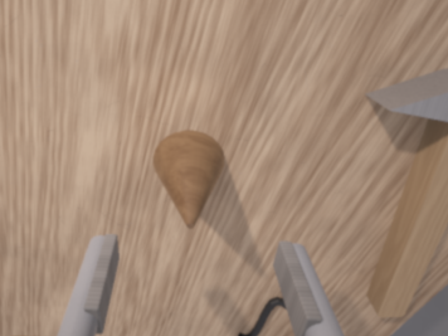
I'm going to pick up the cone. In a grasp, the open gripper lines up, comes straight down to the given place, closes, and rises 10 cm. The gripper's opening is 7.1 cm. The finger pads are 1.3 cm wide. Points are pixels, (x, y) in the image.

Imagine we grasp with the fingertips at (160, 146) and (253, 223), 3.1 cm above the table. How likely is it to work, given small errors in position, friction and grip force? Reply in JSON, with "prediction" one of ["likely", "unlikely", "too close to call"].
{"prediction": "too close to call"}
